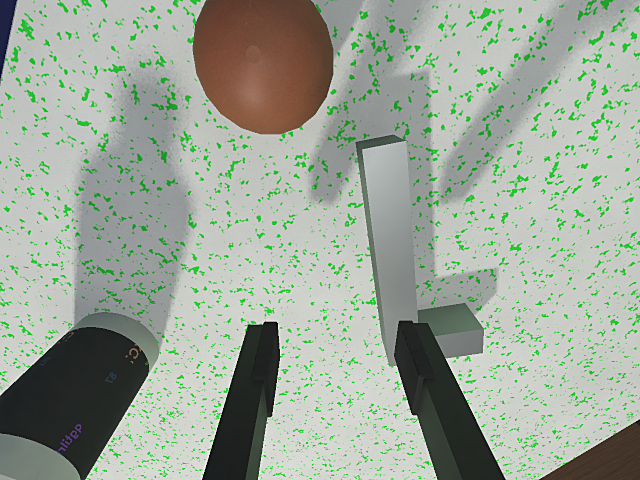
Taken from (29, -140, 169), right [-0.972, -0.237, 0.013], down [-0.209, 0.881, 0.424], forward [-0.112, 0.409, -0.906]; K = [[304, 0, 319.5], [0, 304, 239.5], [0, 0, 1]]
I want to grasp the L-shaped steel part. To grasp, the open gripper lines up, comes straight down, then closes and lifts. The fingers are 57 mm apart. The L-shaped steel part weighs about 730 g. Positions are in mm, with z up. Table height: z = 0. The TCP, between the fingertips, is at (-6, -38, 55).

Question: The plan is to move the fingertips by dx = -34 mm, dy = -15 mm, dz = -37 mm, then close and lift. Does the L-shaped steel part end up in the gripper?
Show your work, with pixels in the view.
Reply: Open fingertips: (346, 285) and (442, 284)
Their height above the table: 18 mm
Way in: clear.
The fingers overlap it by 8 mm from their tips.
Width at the pads: 24 mm
Once gripped, the pads press on it head-on.
Weight: about 730 g
Center of mass: (403, 279), 6 mm horizontally from the middle of where it's gripped
The pads can hold that.
Answer: Yes
